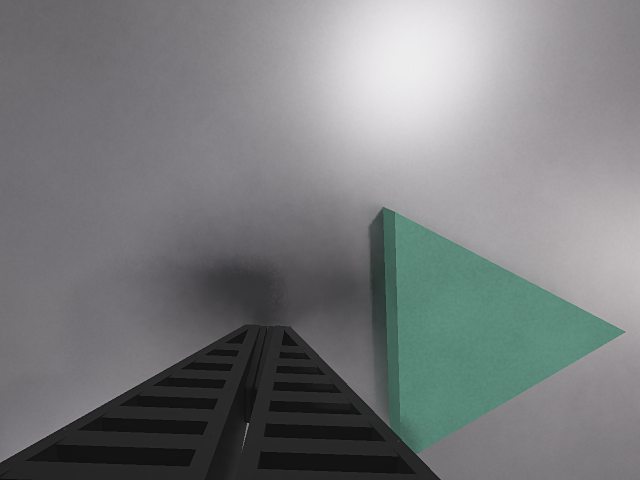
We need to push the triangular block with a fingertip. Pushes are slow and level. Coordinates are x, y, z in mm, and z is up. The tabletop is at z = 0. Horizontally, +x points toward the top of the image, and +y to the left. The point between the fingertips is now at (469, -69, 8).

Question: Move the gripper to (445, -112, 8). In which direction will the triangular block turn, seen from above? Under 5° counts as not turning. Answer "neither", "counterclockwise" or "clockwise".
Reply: counterclockwise
